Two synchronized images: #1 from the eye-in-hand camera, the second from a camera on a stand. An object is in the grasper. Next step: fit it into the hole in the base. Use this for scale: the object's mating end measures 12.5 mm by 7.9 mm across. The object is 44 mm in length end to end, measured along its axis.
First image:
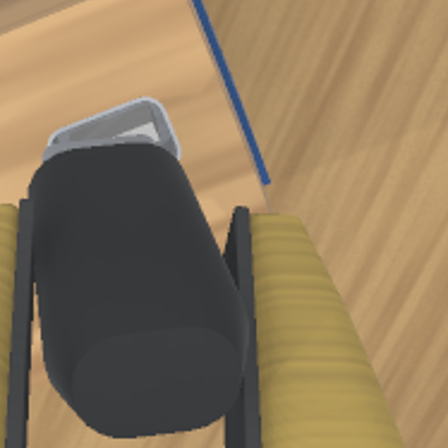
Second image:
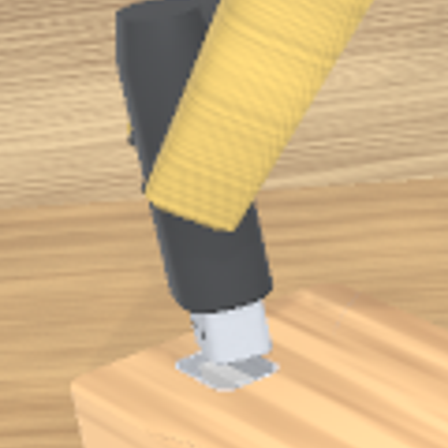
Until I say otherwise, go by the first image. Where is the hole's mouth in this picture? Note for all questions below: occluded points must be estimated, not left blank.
(114, 149)
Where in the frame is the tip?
(100, 172)
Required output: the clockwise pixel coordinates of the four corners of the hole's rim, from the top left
(45, 138), (155, 95), (182, 161), (74, 202)
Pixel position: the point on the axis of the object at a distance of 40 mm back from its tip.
(149, 355)
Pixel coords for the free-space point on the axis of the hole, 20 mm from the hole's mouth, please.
(118, 226)
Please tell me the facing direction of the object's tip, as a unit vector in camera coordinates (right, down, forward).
[-0.10, -0.42, 0.90]
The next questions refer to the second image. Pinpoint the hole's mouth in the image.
(226, 366)
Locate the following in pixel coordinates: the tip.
(234, 346)
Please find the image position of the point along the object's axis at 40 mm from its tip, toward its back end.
(165, 42)
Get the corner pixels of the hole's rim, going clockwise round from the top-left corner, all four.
(172, 364), (227, 342), (281, 369), (225, 391)
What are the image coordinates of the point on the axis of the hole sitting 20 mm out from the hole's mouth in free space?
(198, 223)
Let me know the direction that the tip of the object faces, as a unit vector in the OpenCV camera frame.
[0.13, 0.91, 0.39]
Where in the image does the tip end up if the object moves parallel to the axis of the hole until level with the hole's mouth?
(238, 368)
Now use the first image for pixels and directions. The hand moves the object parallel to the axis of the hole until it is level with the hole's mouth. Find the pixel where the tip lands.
(100, 161)
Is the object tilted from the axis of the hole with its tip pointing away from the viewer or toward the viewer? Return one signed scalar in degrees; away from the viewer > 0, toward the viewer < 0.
1
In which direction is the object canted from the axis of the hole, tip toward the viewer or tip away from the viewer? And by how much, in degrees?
Away, 1°
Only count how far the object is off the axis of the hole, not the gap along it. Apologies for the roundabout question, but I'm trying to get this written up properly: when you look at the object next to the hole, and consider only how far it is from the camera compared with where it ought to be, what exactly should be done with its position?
Move it closer to the camera
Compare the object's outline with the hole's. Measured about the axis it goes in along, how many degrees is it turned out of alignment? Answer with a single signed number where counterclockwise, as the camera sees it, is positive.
-18 degrees
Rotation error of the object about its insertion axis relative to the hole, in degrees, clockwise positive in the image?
+18
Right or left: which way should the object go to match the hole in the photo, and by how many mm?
Right, 1.6 mm
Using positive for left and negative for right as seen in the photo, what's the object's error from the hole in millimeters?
+1.6 mm
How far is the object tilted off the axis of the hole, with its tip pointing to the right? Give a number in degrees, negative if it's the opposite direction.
-5
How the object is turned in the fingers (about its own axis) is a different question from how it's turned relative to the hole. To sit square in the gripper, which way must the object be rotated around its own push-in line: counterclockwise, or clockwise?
It must be rotated clockwise, by 7 degrees.
